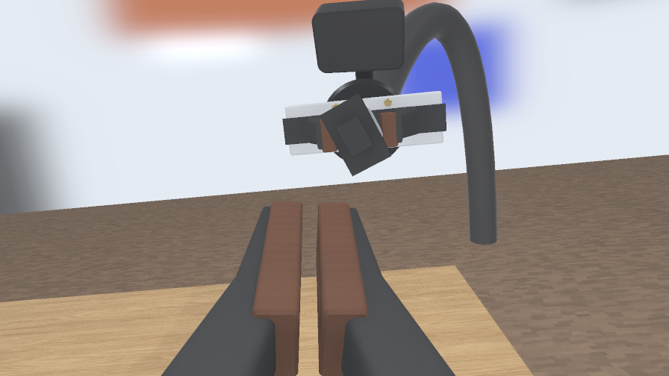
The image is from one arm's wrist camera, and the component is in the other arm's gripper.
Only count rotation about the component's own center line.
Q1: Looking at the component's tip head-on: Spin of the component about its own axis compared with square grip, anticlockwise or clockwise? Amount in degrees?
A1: 23.6 degrees anticlockwise
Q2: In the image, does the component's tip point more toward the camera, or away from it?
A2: toward
